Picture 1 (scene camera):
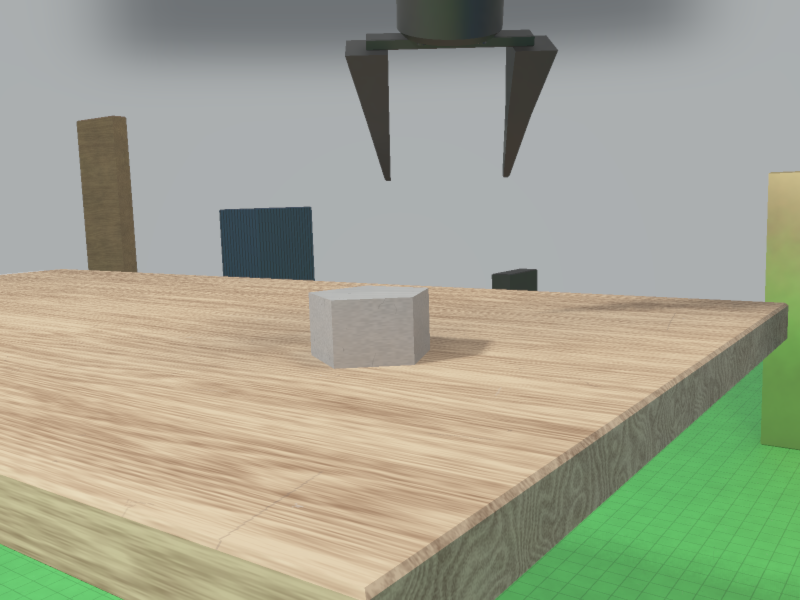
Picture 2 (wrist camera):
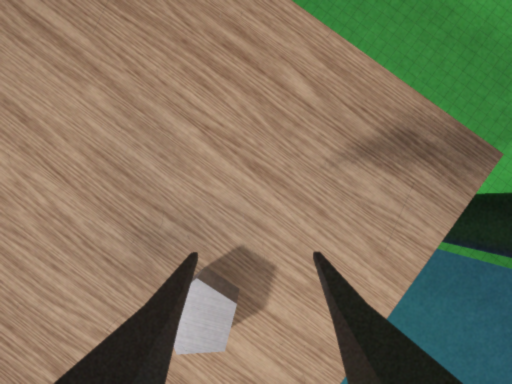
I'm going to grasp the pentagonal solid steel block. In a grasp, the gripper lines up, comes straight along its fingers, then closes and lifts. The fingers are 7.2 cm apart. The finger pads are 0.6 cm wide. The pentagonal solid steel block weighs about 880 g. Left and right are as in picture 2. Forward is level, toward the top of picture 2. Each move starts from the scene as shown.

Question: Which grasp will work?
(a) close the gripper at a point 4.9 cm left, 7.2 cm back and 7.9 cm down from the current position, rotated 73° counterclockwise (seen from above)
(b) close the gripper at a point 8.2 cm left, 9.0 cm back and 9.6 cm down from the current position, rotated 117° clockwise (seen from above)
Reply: (a)

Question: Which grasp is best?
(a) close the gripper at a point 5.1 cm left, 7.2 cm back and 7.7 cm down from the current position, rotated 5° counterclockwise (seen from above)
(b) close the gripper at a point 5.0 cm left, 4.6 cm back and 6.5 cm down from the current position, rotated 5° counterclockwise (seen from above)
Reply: (a)

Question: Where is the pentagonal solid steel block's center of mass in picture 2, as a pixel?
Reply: [203, 309]
